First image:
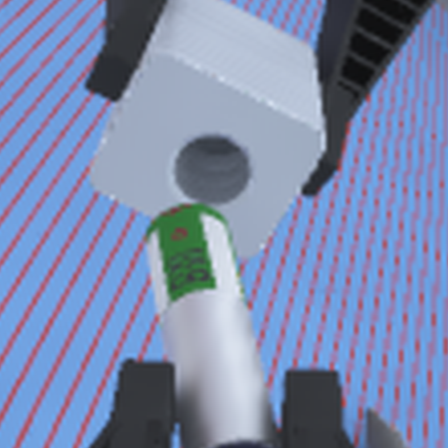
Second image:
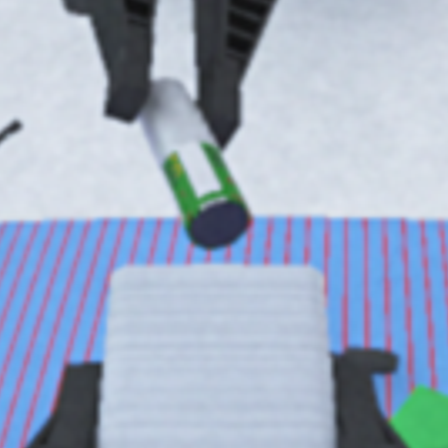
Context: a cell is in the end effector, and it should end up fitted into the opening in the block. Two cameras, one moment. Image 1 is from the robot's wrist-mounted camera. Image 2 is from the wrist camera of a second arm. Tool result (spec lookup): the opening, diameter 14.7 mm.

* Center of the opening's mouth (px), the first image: [211, 174]
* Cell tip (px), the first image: [186, 233]
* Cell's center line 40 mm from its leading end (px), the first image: [224, 416]
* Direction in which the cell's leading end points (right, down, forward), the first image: [-0.17, -0.80, 0.58]
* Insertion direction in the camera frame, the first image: [0.02, -0.63, 0.78]
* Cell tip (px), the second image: [219, 225]
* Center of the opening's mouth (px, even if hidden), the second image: [205, 322]
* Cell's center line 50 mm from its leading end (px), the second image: [161, 100]
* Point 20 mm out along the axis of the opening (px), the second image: [206, 241]
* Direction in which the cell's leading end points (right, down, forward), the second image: [0.29, 0.77, -0.56]
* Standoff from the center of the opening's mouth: 25.3 mm
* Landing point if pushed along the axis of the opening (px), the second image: [219, 326]
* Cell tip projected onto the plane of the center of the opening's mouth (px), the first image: [195, 173]
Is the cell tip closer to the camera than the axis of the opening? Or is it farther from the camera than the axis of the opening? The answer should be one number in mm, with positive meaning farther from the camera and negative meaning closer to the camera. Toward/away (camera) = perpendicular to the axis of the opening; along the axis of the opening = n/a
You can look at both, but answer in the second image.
1.3
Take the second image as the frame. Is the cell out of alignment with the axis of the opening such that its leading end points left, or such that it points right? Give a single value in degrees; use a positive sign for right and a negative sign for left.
17
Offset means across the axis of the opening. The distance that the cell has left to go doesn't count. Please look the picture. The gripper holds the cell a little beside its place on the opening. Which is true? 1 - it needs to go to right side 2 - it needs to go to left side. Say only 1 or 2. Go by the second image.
2
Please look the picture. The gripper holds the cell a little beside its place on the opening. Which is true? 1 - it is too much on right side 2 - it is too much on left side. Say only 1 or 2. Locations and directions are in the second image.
1
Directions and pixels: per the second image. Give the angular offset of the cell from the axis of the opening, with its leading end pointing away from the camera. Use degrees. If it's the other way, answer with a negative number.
-8
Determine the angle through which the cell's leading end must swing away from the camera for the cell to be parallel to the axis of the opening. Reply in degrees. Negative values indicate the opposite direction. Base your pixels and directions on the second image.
8
